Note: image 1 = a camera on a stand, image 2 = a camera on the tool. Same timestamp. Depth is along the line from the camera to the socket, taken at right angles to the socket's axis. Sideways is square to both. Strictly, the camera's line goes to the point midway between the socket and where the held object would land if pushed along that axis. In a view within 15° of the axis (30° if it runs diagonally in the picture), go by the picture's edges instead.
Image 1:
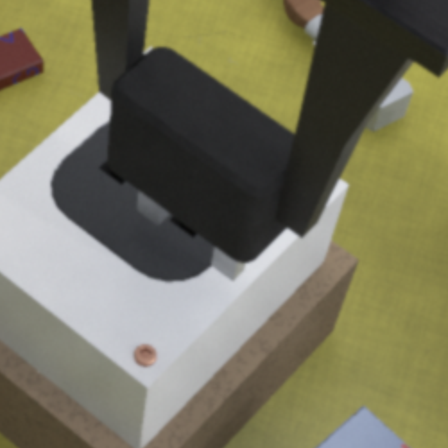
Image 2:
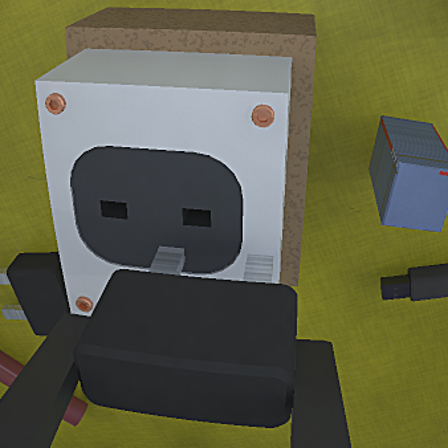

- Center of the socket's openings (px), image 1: (152, 196)
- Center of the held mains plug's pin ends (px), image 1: (189, 241)
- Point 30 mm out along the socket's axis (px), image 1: (161, 115)
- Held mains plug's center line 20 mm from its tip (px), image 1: (198, 189)
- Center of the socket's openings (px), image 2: (154, 214)
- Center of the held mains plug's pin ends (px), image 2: (216, 256)
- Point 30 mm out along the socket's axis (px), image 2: (119, 285)
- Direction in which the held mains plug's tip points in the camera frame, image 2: [0.07, -0.34, 0.94]
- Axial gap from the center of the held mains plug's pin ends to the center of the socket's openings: 6.1 mm
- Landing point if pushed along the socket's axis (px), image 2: (219, 243)
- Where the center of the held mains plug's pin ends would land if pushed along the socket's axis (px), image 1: (187, 255)
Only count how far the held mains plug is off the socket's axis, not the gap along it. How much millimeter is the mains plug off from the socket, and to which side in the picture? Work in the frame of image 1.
10.0 mm to the right
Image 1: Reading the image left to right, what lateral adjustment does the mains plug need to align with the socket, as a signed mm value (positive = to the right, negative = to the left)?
-10.0 mm
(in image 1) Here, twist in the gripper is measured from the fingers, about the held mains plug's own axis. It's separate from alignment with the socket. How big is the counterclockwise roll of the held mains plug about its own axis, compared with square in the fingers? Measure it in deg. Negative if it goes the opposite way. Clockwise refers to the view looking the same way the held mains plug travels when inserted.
0
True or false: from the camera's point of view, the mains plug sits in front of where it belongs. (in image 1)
True
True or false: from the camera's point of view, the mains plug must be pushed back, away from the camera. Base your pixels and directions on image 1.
True
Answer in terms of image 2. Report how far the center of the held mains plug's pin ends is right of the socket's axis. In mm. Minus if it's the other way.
18.2
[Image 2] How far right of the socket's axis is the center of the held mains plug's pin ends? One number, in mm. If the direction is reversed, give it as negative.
18.2
